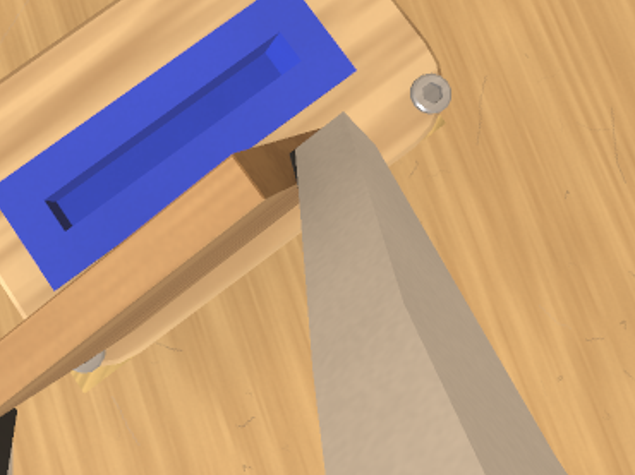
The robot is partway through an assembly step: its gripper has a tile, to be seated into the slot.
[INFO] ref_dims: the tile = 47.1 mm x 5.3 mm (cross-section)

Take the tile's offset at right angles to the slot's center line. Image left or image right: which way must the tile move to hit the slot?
Image left
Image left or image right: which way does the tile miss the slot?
Image right
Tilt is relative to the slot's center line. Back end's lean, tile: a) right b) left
b
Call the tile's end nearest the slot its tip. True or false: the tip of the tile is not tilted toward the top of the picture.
False
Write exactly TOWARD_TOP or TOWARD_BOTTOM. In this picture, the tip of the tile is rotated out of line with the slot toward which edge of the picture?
TOWARD_TOP
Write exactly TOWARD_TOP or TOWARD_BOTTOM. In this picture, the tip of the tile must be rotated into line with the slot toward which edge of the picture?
TOWARD_BOTTOM
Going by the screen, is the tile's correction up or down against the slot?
The correction is up on the screen.
